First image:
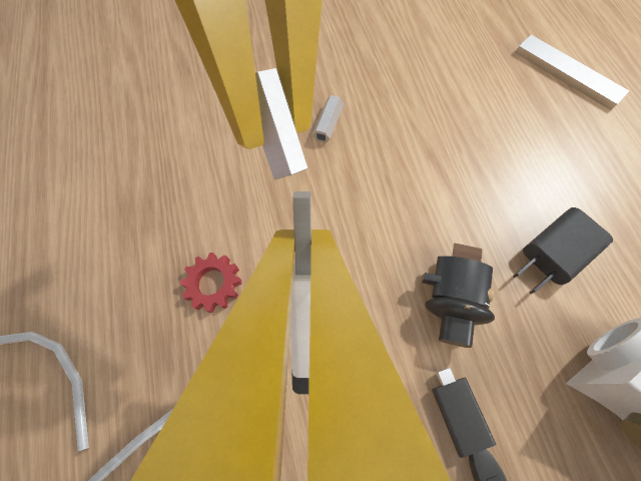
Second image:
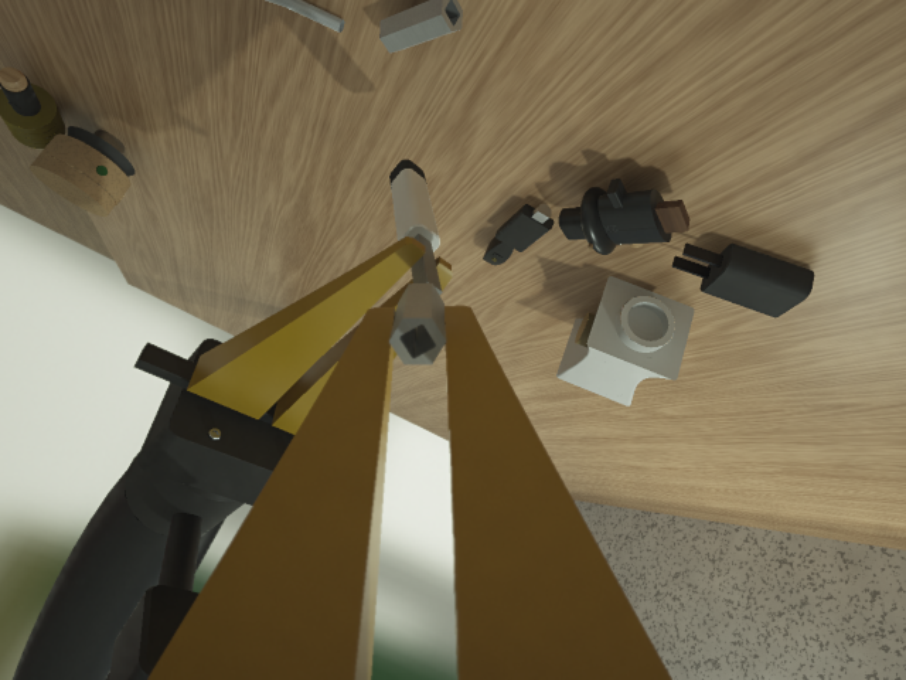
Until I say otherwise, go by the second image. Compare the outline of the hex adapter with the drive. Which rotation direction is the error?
Clockwise
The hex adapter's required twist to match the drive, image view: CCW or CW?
CCW
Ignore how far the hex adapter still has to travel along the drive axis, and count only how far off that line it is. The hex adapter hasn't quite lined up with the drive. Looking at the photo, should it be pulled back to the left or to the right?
It should be pulled back to the right.
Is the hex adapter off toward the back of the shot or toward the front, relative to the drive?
Toward the front
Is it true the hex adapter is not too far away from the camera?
Yes
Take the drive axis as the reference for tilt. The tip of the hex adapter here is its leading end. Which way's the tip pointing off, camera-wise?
Away from the camera.
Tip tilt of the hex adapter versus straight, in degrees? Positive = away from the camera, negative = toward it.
+20°
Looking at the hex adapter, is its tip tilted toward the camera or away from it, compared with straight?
away
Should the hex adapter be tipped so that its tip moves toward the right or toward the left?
Its tip should move toward the left.
